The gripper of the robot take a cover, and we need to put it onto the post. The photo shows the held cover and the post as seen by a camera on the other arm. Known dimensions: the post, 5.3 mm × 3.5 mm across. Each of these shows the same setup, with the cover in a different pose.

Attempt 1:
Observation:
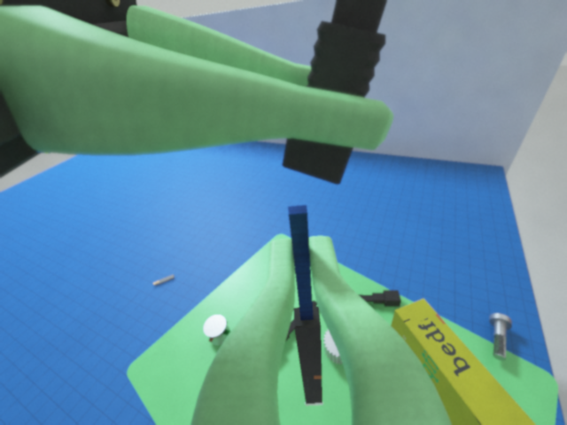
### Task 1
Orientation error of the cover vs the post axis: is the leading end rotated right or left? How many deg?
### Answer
left, 15°

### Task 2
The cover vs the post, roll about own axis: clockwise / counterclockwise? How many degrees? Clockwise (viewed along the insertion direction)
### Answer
clockwise, 21°

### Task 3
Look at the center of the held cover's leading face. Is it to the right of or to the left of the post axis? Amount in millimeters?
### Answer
right, 5.6 mm
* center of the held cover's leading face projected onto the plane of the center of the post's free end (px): (316, 195)
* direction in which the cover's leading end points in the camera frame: [-0.17, 0.77, 0.61]

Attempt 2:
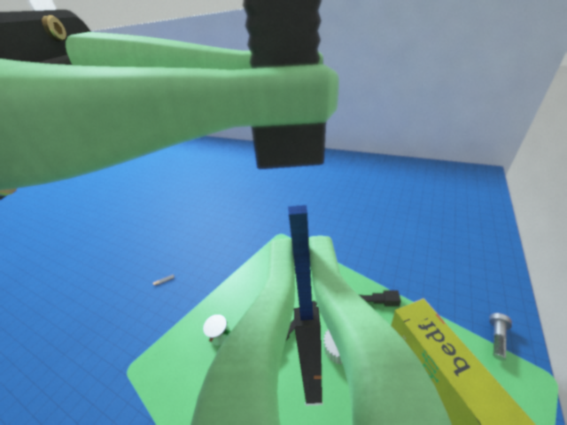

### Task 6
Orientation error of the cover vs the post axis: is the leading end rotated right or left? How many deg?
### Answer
left, 3°

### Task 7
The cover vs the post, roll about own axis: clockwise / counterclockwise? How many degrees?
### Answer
counterclockwise, 3°

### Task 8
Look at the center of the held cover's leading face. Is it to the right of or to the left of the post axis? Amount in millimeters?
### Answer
left, 1.0 mm
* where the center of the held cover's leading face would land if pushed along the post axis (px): (293, 204)
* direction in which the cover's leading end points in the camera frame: [0.05, 0.78, 0.63]
